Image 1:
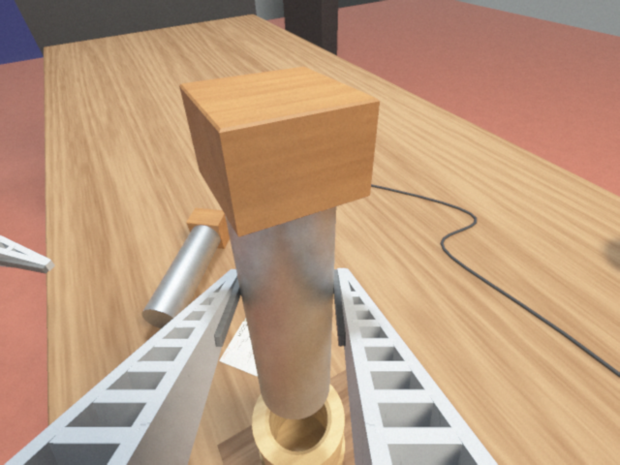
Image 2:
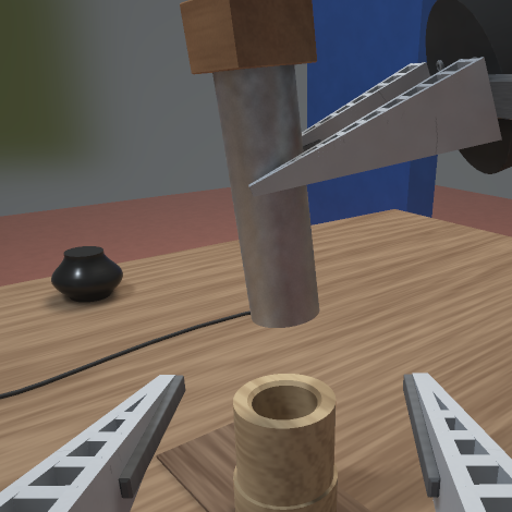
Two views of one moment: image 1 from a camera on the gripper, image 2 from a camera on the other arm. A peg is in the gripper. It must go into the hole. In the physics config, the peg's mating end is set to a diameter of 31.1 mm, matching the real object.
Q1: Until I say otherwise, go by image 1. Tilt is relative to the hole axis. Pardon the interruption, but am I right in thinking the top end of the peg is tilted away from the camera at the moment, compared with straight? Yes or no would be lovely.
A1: Yes
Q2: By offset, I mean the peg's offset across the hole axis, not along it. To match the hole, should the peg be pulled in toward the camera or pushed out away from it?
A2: Pushed out
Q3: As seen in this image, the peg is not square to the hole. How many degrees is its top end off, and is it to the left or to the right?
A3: 2 degrees, to the right
